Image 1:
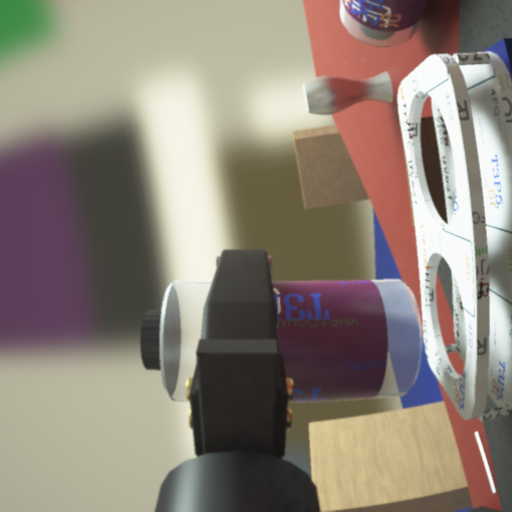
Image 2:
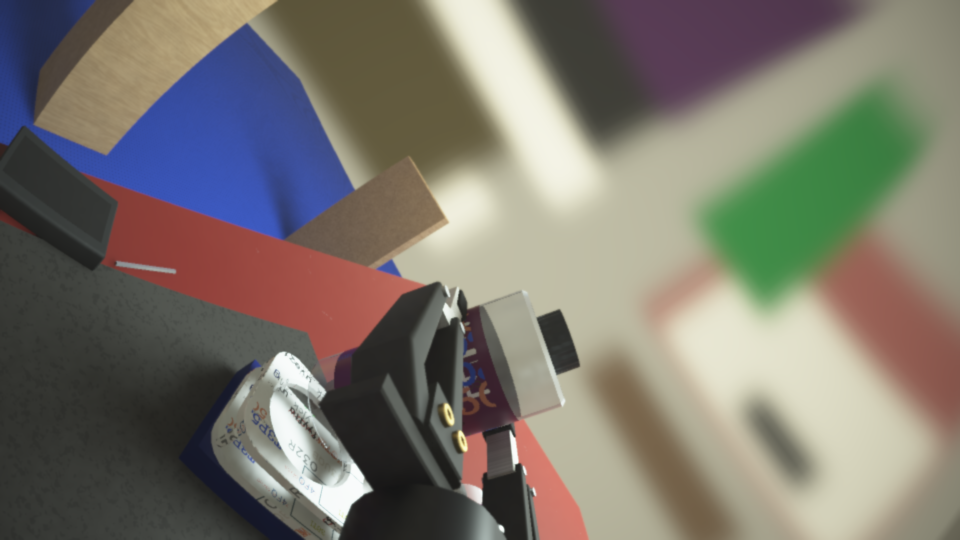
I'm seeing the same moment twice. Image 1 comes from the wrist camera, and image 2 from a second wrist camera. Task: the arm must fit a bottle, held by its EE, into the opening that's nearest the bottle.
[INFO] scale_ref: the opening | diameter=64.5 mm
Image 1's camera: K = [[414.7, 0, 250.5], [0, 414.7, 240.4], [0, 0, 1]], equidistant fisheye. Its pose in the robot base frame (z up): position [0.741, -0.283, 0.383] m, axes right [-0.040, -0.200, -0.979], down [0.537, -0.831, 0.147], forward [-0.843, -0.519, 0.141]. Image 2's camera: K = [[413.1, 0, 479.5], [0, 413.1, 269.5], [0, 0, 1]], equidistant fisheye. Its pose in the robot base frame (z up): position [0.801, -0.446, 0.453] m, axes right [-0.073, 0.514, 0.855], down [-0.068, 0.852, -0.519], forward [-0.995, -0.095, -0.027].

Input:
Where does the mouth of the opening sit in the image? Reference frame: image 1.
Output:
[443, 317]

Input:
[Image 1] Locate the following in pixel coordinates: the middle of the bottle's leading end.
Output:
[400, 337]

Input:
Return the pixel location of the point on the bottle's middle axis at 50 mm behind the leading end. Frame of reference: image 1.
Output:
[303, 341]

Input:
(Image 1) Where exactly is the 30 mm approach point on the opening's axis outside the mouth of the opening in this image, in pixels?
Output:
[387, 327]

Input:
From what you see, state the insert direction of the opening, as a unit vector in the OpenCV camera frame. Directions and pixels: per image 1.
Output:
[0.98, -0.15, -0.14]

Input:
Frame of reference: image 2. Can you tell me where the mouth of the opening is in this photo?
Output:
[313, 432]

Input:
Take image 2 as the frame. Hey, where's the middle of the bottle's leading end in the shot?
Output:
[338, 411]

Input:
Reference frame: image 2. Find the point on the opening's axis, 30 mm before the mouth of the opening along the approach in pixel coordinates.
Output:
[353, 410]

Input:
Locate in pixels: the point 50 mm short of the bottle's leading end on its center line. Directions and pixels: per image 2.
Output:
[422, 387]

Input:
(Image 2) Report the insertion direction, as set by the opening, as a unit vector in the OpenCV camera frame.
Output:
[-0.85, 0.52, 0.03]

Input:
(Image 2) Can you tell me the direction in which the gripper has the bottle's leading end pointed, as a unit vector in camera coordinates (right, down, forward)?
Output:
[-0.94, 0.34, 0.09]

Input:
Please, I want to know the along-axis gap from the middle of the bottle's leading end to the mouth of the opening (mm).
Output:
24 mm

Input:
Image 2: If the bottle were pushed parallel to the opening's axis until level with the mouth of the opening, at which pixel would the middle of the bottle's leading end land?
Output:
[306, 428]

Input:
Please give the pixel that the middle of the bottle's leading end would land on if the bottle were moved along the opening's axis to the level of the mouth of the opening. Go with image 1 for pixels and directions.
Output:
[445, 329]

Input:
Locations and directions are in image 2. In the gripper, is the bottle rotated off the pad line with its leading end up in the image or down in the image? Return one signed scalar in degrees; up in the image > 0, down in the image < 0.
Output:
0.0

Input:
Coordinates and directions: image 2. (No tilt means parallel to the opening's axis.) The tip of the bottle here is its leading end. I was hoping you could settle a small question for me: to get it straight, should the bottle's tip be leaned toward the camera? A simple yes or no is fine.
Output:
Yes

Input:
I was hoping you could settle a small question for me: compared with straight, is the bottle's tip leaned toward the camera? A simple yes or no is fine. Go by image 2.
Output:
No

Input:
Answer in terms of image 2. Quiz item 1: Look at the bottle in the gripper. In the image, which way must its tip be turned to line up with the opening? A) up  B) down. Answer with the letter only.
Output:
B

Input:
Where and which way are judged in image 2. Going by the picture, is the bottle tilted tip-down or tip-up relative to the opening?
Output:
tip-up

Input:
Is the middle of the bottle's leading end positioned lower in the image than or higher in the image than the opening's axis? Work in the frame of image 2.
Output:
Higher

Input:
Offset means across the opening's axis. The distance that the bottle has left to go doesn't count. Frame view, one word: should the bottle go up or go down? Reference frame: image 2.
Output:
down

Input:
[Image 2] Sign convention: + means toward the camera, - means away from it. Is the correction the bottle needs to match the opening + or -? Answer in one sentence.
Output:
The correction is -.

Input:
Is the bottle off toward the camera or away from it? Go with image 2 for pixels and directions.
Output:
toward

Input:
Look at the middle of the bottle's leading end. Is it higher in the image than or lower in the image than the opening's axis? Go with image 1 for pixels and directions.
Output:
Lower
